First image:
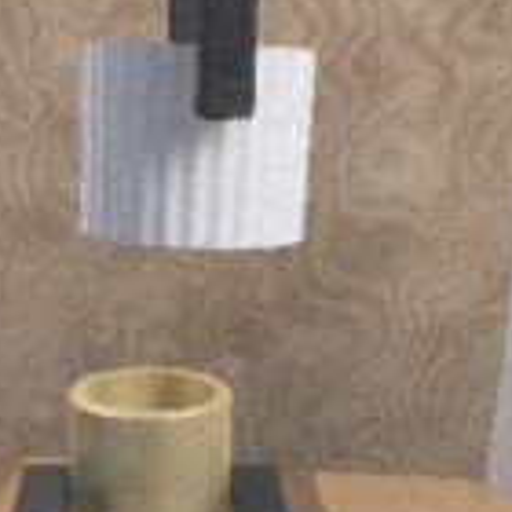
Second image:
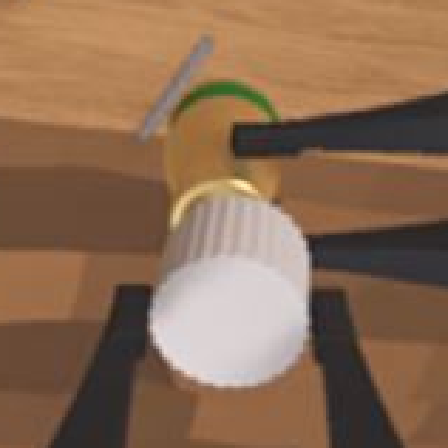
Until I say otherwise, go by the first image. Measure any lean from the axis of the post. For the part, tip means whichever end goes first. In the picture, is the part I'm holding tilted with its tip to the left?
Yes
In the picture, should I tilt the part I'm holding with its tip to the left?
No
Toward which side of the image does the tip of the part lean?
Left
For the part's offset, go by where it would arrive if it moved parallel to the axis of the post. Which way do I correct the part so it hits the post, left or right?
left
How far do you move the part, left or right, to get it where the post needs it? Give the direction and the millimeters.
6.3 mm left
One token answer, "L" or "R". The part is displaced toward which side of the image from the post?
R
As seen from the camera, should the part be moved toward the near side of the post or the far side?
far
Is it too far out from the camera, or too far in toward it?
Too far in toward the camera, 3.5 mm.
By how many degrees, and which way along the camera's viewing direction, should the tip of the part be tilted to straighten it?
3° away from the camera
